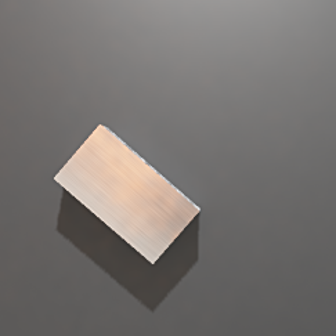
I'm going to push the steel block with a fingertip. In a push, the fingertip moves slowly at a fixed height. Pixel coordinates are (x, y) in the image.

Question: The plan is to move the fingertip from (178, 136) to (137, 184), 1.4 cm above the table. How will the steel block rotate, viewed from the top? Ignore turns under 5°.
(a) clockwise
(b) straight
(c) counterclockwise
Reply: b
